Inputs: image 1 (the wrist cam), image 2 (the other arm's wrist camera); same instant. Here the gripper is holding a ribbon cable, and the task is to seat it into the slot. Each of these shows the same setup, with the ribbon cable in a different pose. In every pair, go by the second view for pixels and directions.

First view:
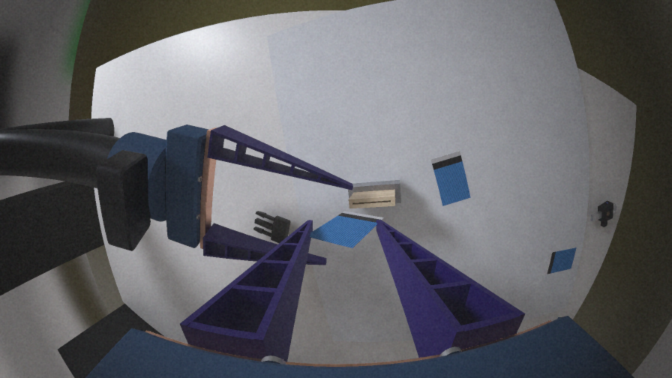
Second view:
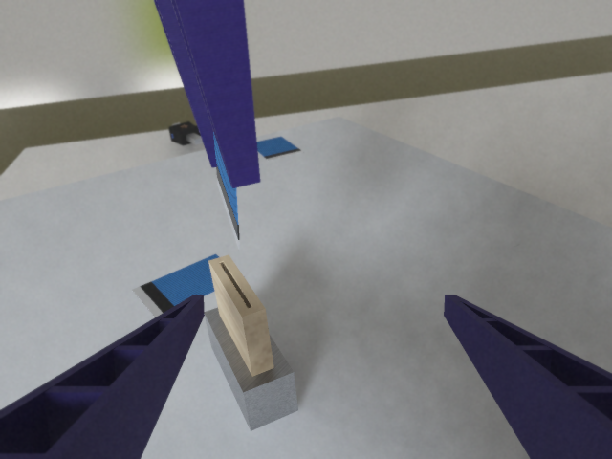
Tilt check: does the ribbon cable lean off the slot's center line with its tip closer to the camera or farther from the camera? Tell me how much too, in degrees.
Farther, 16 degrees
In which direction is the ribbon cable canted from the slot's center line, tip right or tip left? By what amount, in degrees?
Left, 4 degrees
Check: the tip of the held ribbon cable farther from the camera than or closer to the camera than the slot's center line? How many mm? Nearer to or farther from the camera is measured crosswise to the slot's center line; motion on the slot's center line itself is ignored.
Closer, 3 mm
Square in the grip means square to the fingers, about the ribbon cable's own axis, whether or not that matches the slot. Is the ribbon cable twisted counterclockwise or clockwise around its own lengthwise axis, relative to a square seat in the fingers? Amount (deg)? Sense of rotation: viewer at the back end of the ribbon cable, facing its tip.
Counterclockwise, 1 degree
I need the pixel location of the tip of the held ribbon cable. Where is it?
[228, 216]

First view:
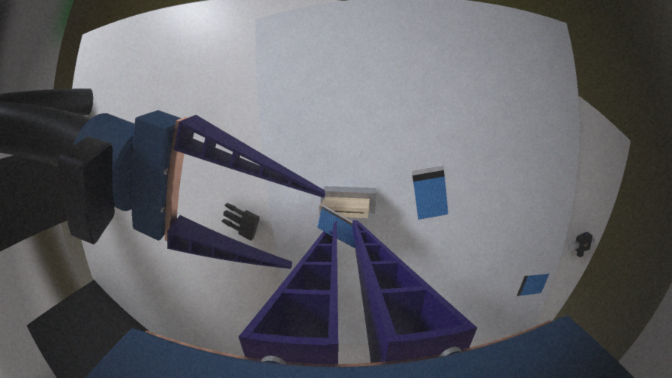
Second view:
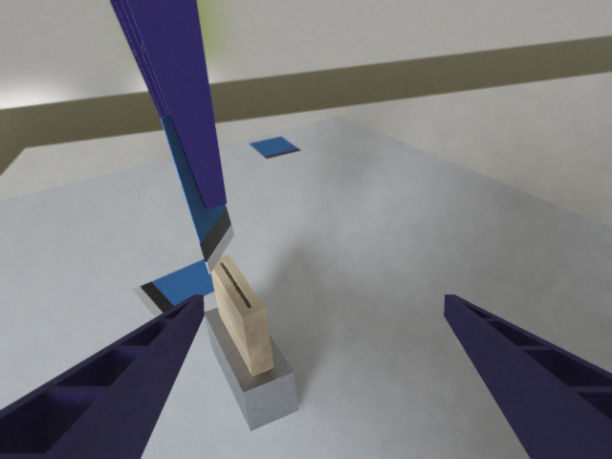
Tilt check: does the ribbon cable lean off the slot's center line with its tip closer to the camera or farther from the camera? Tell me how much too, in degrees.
Closer, 9 degrees
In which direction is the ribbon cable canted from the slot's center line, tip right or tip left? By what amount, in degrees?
Right, 6 degrees
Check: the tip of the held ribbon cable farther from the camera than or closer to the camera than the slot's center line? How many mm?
0 mm
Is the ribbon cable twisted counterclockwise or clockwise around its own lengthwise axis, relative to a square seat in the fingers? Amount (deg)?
Clockwise, 31 degrees
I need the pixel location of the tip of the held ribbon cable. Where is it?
[222, 252]

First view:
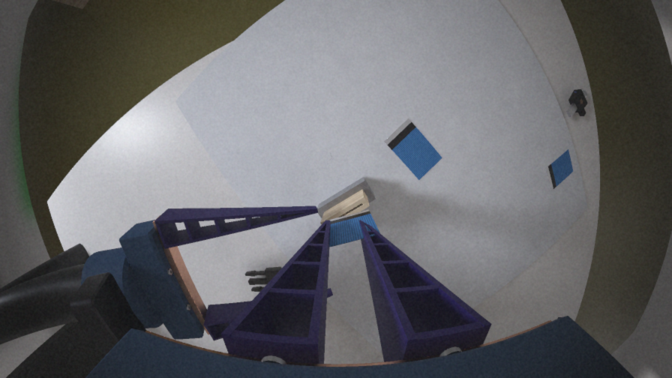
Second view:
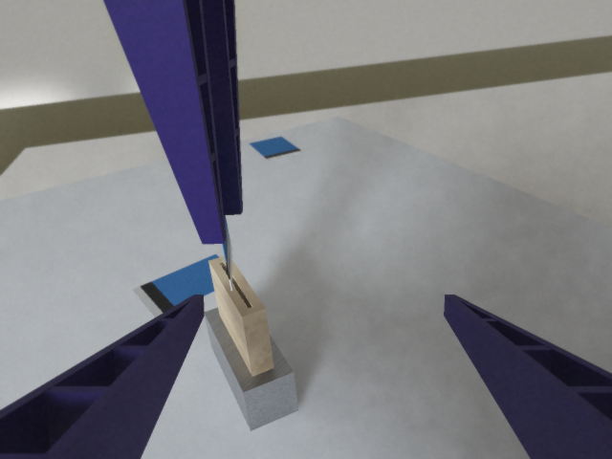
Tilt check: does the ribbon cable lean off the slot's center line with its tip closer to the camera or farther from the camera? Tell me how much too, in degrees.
Closer, 4 degrees
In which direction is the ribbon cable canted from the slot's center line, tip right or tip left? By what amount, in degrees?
Right, 1 degree
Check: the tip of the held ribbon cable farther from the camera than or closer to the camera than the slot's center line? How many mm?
Farther, 3 mm
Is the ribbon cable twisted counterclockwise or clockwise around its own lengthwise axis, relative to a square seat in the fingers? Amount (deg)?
Counterclockwise, 15 degrees
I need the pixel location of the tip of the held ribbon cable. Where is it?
[231, 268]
